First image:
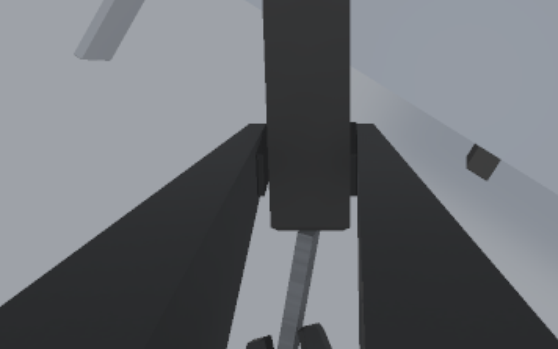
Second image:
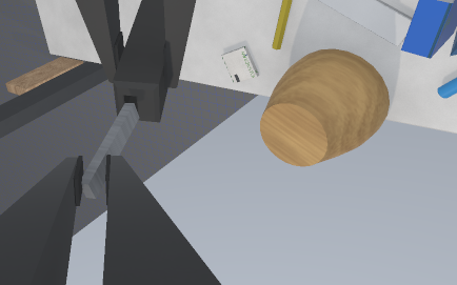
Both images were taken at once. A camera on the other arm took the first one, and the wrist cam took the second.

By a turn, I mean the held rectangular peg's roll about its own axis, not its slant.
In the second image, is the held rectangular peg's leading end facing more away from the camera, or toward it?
Away
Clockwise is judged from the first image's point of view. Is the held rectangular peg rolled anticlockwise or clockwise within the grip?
Clockwise
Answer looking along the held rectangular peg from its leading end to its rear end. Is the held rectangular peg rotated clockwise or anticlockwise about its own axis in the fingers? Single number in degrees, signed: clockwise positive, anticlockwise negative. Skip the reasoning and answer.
17
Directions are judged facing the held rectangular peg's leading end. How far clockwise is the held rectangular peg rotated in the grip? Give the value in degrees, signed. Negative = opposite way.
17
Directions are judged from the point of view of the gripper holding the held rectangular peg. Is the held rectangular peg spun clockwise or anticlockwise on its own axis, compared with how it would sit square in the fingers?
Anticlockwise
